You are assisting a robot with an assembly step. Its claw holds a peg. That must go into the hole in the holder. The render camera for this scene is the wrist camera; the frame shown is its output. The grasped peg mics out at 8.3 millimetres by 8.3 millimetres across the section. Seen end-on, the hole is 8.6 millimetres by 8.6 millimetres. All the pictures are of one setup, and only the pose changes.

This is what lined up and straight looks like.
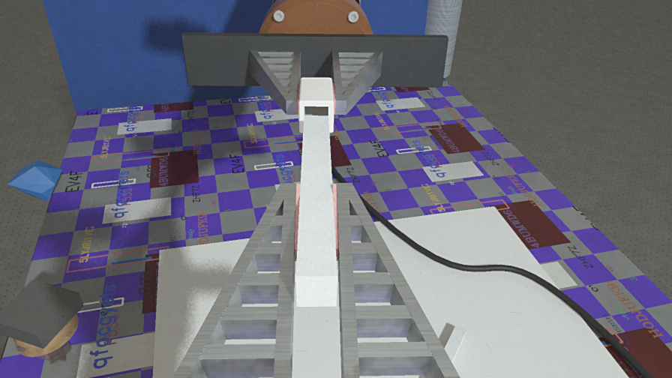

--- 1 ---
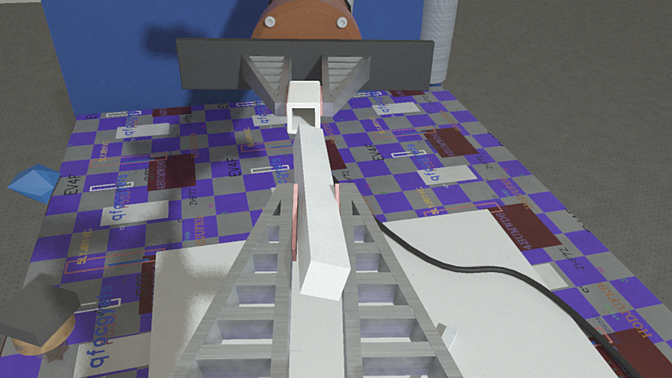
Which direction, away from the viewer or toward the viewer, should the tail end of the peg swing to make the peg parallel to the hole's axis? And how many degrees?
4 degrees away
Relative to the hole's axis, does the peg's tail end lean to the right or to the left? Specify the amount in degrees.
3 degrees right
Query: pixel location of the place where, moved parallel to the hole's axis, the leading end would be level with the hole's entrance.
[308, 120]

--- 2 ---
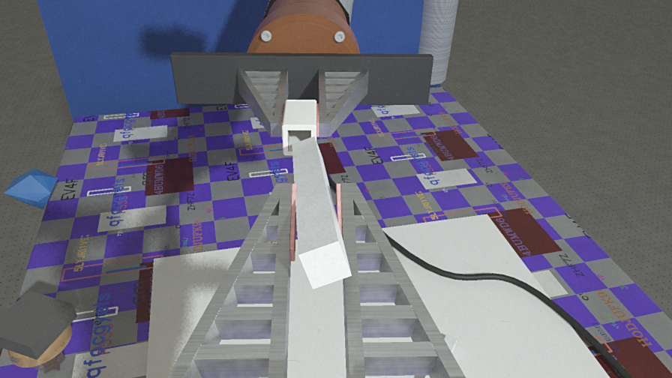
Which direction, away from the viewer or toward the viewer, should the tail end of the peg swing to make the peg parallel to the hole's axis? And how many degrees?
11 degrees away
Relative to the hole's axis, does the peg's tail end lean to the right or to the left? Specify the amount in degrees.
3 degrees right
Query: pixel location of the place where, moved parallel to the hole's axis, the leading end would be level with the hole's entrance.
[307, 140]

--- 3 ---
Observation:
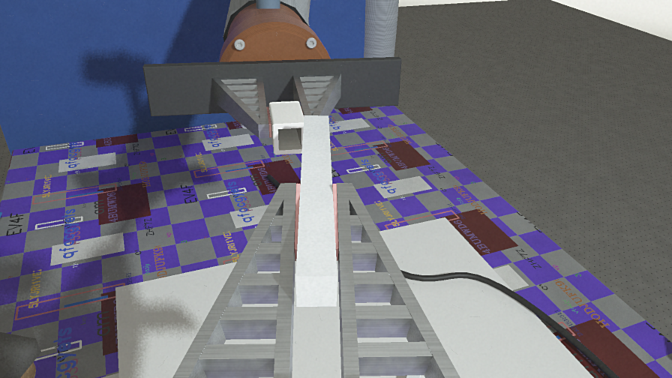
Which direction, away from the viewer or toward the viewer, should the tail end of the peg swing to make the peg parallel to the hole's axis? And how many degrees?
1 degree toward
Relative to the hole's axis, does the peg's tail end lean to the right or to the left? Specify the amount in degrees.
8 degrees left
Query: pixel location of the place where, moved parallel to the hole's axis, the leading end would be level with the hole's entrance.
[311, 114]

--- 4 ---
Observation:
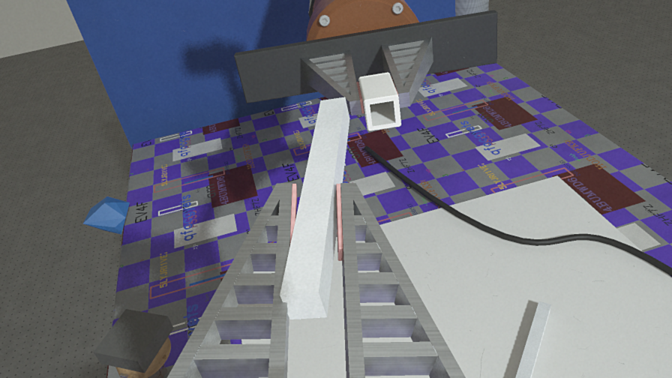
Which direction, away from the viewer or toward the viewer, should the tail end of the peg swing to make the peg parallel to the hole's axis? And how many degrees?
7 degrees toward
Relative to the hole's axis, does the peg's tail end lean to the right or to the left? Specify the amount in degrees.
8 degrees left
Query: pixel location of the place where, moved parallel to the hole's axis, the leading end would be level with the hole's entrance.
[334, 99]

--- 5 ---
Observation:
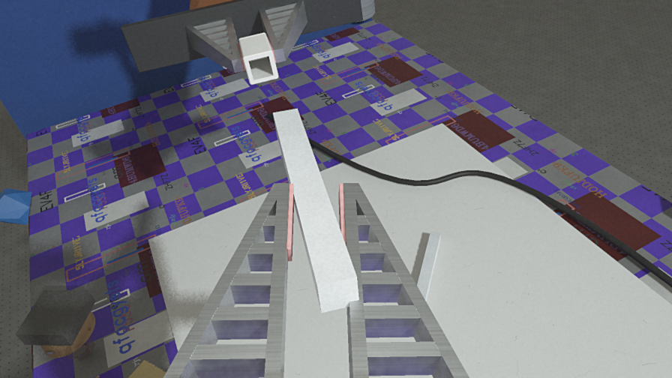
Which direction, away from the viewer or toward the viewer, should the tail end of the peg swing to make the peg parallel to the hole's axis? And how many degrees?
0 degrees
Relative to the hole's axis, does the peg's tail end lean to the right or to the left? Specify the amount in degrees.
1 degree left
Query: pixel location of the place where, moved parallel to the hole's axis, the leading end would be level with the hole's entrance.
[269, 70]
